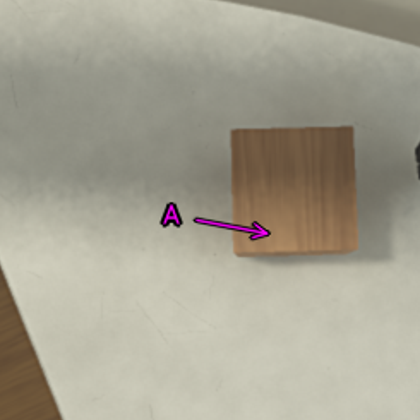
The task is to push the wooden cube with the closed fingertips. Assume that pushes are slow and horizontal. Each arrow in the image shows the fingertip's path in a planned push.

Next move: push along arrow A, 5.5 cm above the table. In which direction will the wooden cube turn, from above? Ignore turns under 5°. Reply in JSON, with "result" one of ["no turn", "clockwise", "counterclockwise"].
{"result": "counterclockwise"}
